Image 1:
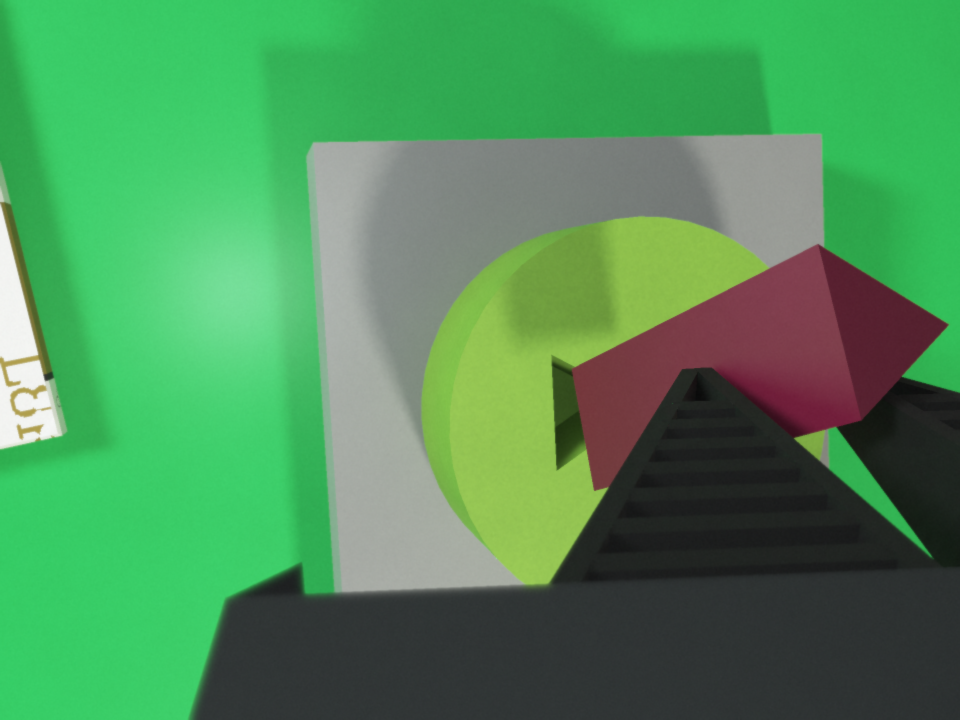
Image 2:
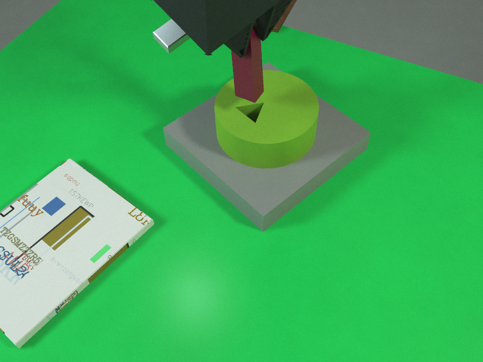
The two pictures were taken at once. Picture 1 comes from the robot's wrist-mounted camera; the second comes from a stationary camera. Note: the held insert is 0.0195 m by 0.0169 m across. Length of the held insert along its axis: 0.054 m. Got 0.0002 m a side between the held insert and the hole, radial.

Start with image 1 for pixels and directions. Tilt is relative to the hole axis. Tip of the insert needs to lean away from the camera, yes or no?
Yes

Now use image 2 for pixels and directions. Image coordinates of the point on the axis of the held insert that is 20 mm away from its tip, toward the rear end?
[249, 67]

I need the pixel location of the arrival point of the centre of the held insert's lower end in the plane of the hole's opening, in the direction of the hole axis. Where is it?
[251, 111]

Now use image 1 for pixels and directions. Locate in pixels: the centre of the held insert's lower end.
[613, 426]

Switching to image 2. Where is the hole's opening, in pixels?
[251, 110]

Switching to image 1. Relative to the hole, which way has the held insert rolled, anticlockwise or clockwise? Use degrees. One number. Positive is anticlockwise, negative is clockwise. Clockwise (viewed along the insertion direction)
0

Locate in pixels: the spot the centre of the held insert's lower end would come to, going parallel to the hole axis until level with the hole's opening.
[582, 415]

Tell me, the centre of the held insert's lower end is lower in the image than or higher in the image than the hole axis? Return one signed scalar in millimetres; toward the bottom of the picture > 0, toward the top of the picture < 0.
1.0

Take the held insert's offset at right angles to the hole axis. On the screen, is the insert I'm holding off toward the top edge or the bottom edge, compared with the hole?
bottom

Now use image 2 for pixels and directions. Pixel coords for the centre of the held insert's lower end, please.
[251, 96]

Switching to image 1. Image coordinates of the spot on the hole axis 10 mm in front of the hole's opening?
[607, 417]

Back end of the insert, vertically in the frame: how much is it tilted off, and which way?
21°, up

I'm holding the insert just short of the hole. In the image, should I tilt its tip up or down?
Up

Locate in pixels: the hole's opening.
[585, 410]

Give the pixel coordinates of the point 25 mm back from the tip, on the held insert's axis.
[710, 390]

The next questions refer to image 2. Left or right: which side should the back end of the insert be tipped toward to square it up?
Right

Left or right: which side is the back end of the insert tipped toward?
Left
